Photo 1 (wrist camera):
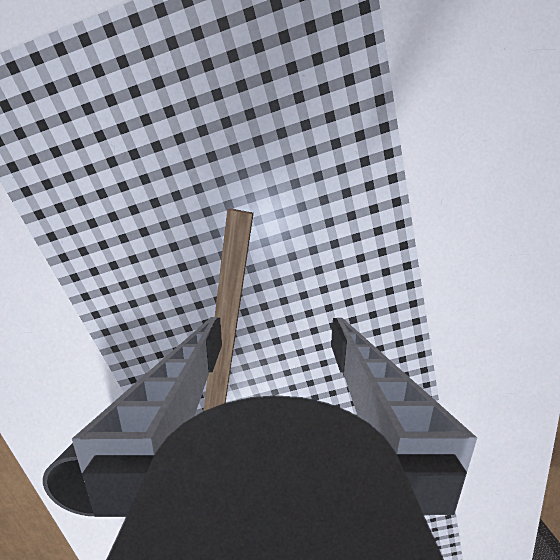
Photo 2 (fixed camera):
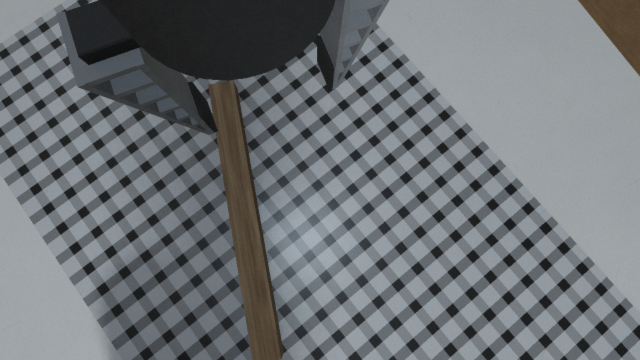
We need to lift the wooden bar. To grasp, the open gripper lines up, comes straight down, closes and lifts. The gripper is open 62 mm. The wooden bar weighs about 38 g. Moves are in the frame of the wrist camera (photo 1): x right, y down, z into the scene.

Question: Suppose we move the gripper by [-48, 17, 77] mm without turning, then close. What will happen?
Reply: The fingers miss it, and close on air.

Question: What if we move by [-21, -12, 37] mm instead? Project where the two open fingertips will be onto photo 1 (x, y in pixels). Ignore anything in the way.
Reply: [202, 303] and [291, 303]

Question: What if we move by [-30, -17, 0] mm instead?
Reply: [168, 301] and [279, 302]

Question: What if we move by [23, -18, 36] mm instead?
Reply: [265, 295] and [354, 295]

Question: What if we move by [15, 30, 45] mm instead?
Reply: [254, 360] and [340, 360]

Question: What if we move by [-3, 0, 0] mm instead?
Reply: [216, 331] and [326, 331]

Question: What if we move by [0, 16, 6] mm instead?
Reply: [223, 356] and [329, 356]

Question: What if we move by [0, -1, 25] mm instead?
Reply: [229, 322] and [324, 322]

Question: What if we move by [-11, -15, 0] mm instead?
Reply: [201, 304] and [312, 305]
